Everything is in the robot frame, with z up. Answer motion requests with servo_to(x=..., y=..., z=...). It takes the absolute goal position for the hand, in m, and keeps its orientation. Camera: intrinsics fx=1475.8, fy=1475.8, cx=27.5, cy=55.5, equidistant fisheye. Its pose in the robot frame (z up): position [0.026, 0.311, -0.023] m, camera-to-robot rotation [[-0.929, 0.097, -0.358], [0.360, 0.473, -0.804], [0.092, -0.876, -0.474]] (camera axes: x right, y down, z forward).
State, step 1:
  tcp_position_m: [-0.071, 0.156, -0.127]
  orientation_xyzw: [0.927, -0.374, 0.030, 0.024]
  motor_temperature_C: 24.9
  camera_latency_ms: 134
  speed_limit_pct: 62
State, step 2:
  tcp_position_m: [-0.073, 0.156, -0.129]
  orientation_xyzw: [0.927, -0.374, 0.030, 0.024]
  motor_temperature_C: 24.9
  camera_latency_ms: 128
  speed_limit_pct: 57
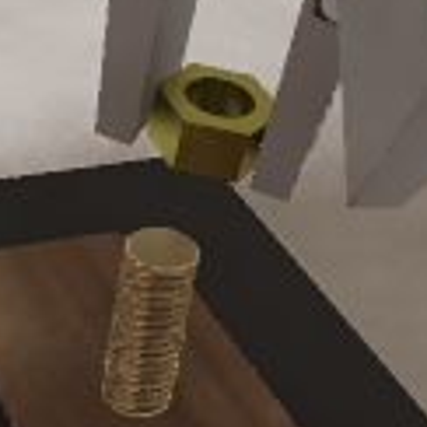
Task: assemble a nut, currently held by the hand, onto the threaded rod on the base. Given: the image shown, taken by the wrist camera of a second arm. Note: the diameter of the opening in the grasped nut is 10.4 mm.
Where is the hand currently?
[-0.073, 0.156, -0.129]
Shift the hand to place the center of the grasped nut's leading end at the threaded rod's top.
servo_to(x=-0.056, y=0.176, z=-0.130)
